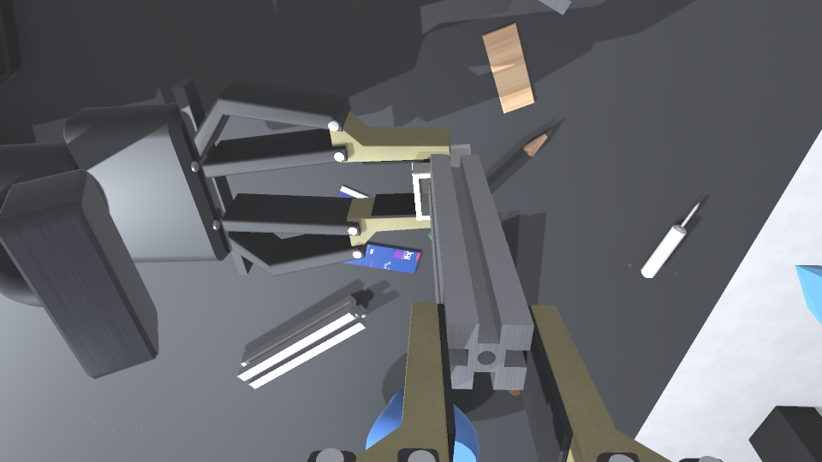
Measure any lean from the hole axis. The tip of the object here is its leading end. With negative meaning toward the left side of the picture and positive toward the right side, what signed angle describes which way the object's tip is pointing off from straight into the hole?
-2.5°
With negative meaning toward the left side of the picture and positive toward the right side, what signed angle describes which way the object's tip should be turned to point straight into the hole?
+2.5°
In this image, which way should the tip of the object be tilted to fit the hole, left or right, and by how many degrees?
Right, 2.5 degrees
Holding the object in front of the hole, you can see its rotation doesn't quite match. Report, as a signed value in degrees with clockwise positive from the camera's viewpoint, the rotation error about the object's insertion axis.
+6.5 degrees
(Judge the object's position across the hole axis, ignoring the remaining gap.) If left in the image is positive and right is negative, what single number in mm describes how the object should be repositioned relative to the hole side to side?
+5.1 mm
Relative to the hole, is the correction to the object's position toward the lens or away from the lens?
Away from the lens
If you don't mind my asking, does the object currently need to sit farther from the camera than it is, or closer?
farther
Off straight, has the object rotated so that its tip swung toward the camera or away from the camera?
Away from the camera
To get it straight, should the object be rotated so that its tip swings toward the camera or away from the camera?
Toward the camera
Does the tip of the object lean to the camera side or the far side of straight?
It leans to the far side, by 7.9°.
